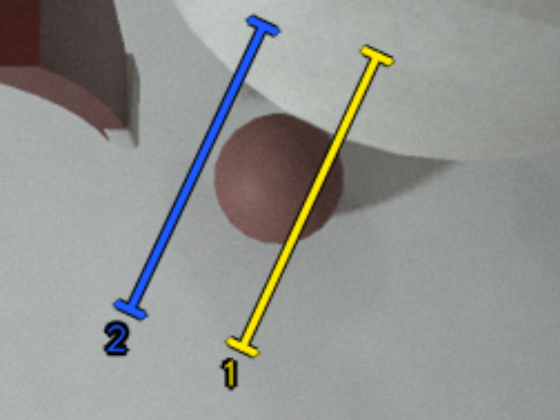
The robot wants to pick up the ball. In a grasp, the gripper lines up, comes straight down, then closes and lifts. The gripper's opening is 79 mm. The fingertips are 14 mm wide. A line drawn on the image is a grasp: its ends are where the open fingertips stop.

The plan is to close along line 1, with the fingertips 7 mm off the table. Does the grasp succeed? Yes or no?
Yes
